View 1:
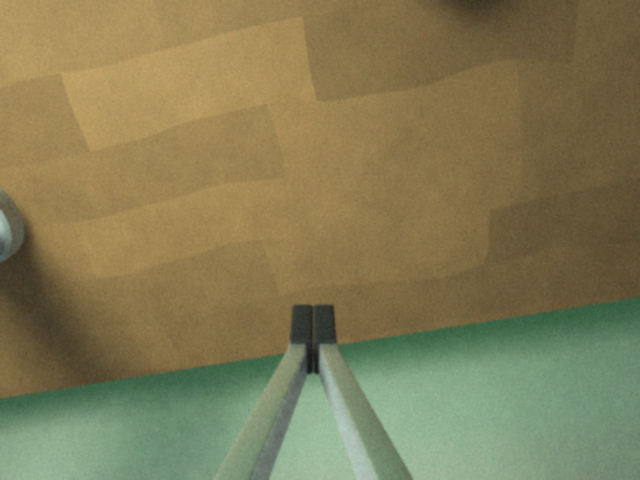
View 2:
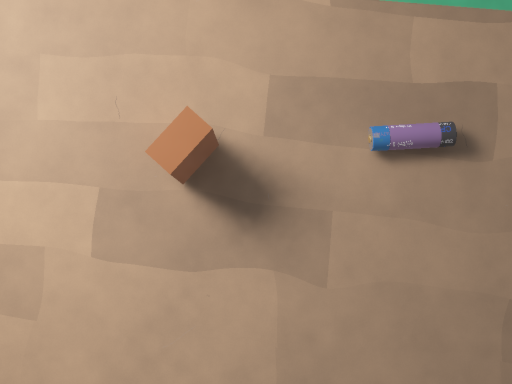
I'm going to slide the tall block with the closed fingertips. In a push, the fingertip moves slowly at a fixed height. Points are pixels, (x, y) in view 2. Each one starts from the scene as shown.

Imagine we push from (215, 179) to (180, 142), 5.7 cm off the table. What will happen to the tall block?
It starts to tip over.

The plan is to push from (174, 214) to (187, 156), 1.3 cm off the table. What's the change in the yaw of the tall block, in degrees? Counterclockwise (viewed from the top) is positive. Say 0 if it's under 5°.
0

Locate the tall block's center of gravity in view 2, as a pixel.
(184, 148)
